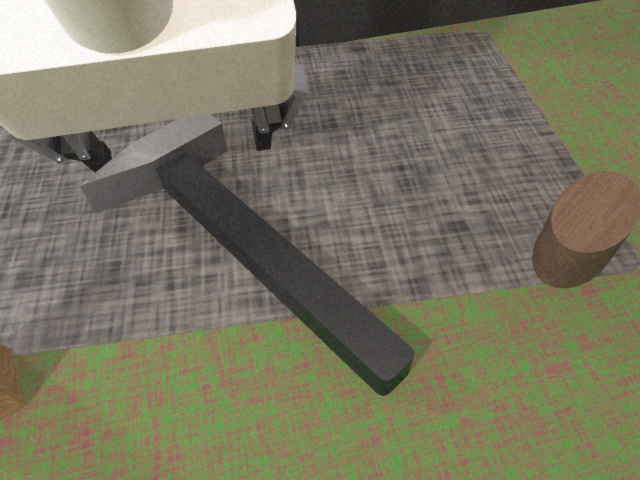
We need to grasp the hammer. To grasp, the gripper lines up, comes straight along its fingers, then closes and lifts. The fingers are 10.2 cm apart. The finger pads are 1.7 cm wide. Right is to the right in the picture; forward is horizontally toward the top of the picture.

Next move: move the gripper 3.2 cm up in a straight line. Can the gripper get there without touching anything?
Yes
